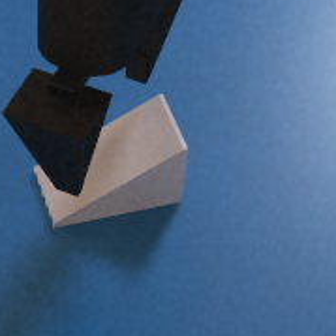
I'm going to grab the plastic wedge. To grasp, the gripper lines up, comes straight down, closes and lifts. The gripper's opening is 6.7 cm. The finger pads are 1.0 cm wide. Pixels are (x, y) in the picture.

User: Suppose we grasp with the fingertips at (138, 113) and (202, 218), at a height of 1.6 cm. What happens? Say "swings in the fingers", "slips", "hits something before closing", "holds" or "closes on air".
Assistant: holds
